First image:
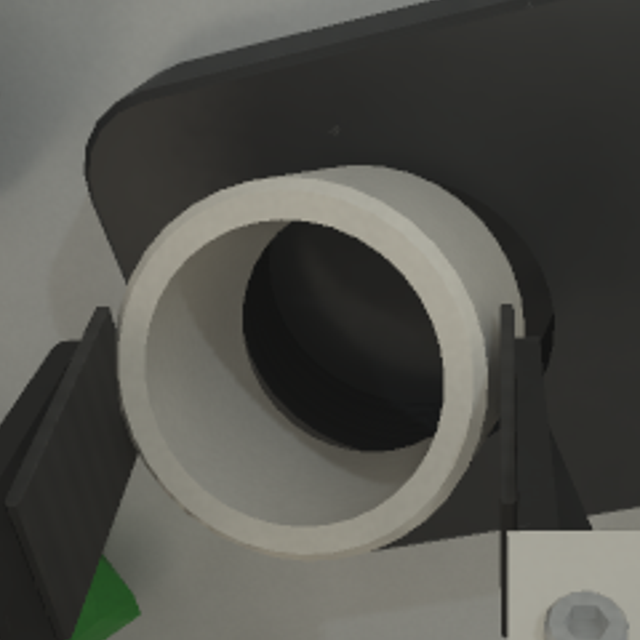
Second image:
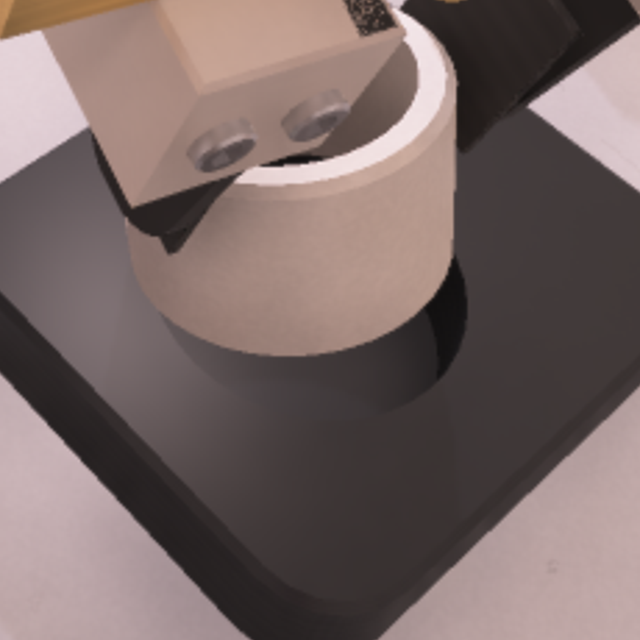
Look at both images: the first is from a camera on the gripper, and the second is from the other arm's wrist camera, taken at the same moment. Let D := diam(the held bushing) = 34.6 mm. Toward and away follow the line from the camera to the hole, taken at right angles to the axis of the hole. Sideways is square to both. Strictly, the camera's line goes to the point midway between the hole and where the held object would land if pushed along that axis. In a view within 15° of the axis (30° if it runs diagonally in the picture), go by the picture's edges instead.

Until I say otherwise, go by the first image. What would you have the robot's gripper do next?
Swing the held bushing's tail end 11 degrees right and 13 degrees away from the camera, pivoting on its leading end. Move the held bushing 3.2 mm right and 1.5 mm away from the camera. Then push it straight in.
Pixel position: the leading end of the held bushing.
x=363, y=327
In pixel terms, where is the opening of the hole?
x=396, y=323
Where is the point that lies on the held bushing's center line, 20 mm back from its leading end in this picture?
x=299, y=370
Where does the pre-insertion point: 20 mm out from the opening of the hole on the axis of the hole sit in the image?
x=363, y=418
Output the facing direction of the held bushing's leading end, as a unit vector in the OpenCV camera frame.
[0.17, -0.13, 0.98]
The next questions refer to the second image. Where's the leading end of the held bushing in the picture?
x=288, y=236
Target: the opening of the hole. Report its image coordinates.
x=308, y=277
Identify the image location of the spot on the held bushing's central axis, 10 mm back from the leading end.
x=283, y=167
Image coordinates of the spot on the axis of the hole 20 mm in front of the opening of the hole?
x=347, y=167
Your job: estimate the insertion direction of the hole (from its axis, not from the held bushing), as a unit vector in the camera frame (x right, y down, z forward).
[-0.06, 0.65, 0.75]
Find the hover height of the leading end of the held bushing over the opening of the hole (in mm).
6.0 mm
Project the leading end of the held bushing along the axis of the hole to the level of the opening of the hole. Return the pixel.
x=277, y=267
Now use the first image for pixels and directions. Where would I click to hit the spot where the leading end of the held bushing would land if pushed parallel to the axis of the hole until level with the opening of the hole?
x=373, y=302
